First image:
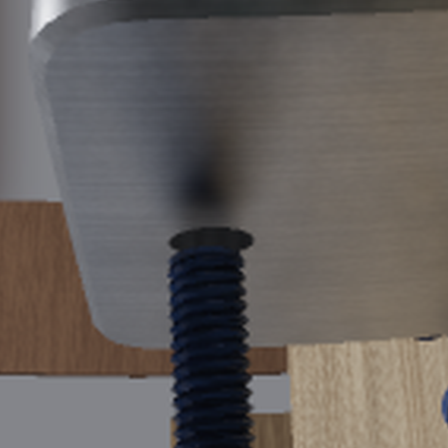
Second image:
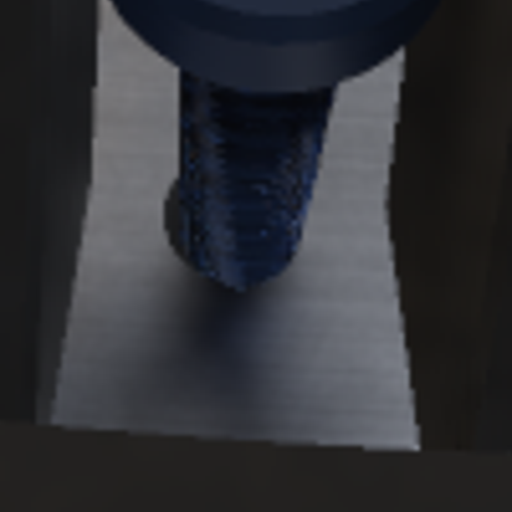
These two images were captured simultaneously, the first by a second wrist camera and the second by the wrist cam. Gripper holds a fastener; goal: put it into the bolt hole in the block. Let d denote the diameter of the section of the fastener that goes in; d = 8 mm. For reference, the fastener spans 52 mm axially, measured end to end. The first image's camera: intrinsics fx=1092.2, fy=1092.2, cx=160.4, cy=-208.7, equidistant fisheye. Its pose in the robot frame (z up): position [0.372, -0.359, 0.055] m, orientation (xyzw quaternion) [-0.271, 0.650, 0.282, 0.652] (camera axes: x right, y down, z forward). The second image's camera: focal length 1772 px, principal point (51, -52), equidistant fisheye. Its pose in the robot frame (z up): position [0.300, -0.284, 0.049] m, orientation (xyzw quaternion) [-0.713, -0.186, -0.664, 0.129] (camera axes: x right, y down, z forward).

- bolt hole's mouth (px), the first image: (211, 242)
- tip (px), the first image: (205, 258)
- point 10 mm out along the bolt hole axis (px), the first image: (214, 332)
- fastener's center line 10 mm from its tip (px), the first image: (210, 350)
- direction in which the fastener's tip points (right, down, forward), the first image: [-0.02, -0.71, 0.70]
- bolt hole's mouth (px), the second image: (230, 215)
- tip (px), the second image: (241, 231)
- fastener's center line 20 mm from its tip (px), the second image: (252, 130)
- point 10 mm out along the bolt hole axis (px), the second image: (238, 167)
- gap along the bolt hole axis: 0.0025 m
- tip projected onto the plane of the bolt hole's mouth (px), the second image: (239, 242)
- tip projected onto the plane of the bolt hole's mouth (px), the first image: (205, 236)
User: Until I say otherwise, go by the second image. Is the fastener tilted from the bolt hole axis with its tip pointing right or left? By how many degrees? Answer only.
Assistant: 1.1 degrees right
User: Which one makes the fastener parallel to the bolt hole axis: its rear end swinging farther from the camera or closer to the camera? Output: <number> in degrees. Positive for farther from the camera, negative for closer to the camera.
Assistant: 1.0
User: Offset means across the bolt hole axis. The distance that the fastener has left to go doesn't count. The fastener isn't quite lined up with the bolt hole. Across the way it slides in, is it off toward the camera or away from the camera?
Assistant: toward
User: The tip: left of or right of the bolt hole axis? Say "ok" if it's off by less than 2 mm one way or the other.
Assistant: ok
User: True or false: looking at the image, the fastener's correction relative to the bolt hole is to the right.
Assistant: False
